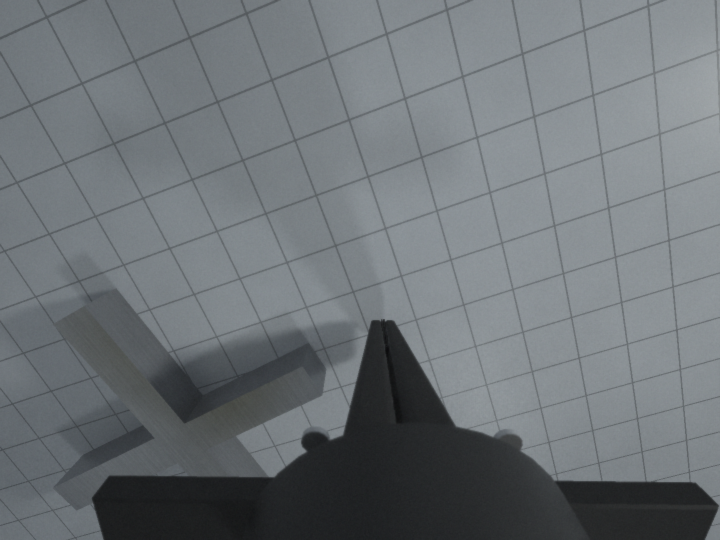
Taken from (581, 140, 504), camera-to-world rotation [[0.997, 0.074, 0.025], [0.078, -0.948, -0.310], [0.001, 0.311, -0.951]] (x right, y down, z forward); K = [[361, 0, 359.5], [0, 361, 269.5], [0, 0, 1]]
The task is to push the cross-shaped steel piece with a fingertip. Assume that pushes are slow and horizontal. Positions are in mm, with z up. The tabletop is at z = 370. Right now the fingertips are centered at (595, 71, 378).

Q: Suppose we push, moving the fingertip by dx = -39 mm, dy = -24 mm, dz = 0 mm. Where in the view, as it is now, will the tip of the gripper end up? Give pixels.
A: (281, 384)

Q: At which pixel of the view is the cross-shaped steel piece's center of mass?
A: (190, 428)

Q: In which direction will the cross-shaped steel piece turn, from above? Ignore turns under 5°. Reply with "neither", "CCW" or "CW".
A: neither
